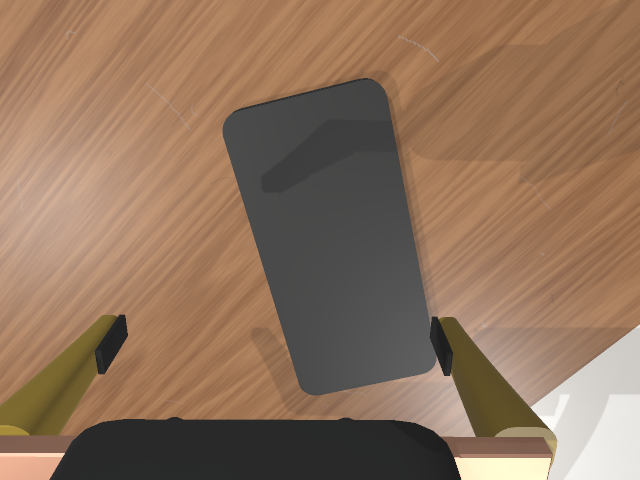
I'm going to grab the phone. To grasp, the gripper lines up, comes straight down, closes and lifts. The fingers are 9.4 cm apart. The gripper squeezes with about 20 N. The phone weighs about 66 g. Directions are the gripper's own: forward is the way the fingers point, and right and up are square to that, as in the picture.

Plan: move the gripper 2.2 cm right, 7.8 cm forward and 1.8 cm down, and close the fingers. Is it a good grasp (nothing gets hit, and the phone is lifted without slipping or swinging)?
Yes.

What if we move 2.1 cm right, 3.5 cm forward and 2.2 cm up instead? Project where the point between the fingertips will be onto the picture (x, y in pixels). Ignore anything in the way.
(342, 222)

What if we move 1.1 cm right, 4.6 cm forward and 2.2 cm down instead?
(315, 315)

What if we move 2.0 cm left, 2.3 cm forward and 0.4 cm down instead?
(225, 300)

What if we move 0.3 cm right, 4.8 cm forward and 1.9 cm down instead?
(293, 305)

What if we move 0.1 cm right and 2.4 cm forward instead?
(286, 290)

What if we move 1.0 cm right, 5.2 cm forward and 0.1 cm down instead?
(312, 261)

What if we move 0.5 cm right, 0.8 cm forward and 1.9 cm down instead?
(295, 362)

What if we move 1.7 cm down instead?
(280, 371)
